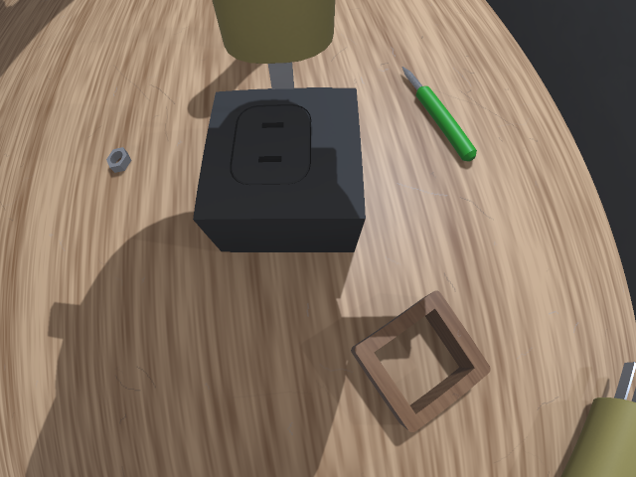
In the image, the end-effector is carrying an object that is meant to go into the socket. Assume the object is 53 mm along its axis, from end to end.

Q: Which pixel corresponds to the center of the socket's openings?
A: (271, 141)
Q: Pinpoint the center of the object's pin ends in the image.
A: (284, 73)
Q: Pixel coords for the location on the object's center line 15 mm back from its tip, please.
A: (280, 34)
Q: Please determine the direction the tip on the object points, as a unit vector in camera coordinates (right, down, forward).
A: [0.00, 0.32, 0.95]
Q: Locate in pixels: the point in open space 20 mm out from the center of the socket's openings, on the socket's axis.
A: (262, 97)
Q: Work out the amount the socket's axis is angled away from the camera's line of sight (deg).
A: 36
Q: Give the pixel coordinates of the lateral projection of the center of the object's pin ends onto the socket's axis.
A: (265, 114)
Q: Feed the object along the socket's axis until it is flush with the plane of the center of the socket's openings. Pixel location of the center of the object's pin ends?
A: (287, 101)
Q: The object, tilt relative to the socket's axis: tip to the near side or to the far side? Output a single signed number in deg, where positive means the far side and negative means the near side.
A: 0
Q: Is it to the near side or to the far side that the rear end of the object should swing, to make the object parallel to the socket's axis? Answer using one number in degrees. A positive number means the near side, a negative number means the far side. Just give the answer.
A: 0
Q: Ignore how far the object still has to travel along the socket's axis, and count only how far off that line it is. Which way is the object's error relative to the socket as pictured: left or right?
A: Right
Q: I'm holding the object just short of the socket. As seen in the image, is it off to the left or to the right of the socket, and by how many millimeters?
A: To the right, 7 mm
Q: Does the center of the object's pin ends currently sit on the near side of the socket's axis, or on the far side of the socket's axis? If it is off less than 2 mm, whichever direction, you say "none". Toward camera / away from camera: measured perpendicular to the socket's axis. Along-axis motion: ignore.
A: Far side
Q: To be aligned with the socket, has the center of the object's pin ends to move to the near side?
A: Yes
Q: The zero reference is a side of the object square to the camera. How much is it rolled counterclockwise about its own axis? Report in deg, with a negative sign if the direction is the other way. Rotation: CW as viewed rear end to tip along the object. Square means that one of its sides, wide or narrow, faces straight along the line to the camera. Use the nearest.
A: -7
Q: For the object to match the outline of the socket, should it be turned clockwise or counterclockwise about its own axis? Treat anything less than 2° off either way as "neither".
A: neither
